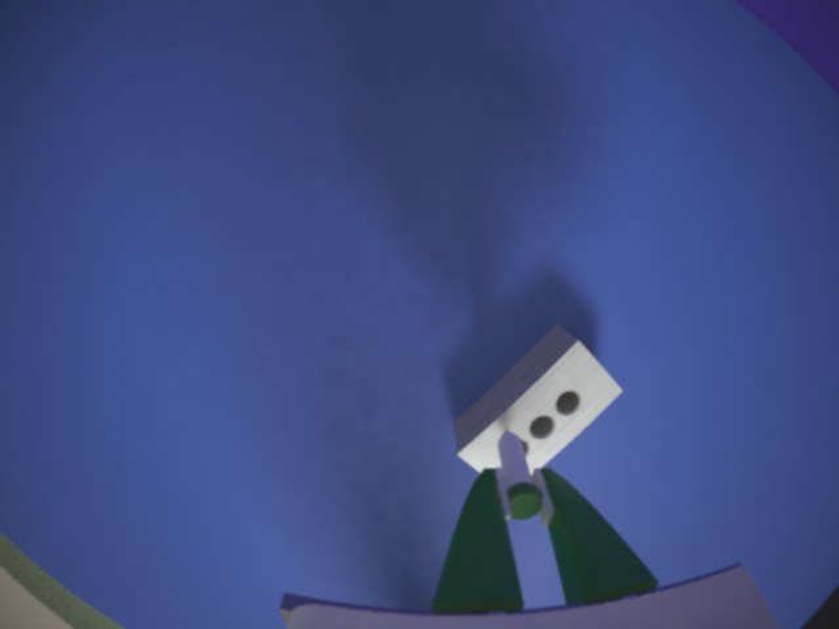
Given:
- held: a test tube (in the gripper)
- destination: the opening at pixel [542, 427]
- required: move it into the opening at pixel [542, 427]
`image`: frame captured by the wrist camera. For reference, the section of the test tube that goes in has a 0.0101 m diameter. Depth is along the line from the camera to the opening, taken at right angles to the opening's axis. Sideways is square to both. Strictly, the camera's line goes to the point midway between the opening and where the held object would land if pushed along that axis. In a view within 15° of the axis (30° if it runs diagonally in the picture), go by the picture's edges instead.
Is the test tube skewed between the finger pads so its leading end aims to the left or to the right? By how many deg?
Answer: 3 deg right
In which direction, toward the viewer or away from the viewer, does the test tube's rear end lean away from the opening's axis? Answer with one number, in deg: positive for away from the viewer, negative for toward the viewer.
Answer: 1
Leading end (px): (506, 432)
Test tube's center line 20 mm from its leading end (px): (512, 458)
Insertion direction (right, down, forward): [0.02, -0.21, 0.98]
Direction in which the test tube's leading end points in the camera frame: [0.07, -0.25, 0.96]
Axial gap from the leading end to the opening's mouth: 1.3 mm
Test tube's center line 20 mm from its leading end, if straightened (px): (515, 456)
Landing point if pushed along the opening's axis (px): (506, 430)
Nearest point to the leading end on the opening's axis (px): (543, 428)
